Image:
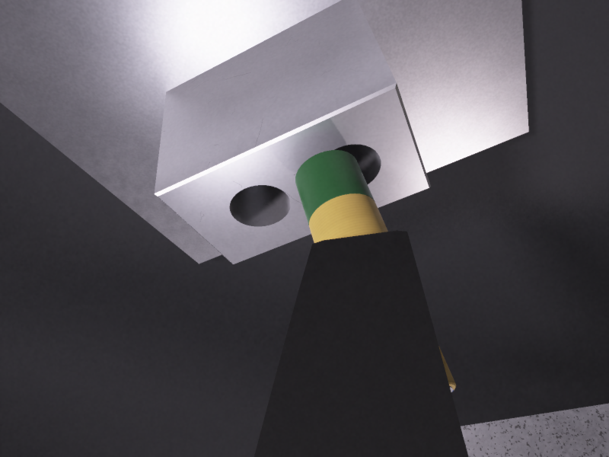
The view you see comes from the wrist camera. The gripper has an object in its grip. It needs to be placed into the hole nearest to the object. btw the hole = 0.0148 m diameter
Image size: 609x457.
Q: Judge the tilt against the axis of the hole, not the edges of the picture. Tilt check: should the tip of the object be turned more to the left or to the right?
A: right
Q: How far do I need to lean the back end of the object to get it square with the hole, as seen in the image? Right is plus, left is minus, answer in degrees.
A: -5°
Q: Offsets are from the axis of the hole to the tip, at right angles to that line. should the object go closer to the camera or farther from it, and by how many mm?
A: farther from the camera, 3.6 mm
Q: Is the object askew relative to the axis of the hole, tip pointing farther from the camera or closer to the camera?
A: Closer
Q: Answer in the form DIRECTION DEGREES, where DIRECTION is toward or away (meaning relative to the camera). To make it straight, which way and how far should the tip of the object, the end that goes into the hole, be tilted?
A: away 5
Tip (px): (326, 173)
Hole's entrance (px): (349, 169)
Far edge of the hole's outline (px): (354, 190)
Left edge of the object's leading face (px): (295, 183)
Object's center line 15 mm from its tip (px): (346, 226)
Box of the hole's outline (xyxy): [317, 144, 380, 192]
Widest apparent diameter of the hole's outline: 65 px
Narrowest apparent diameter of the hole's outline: 46 px
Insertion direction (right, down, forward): [-0.13, -0.76, 0.63]
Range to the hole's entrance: 10.3 cm
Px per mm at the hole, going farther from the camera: 3.1
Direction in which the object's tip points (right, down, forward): [-0.24, -0.78, 0.58]
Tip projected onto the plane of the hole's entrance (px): (324, 164)
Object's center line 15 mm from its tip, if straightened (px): (338, 224)
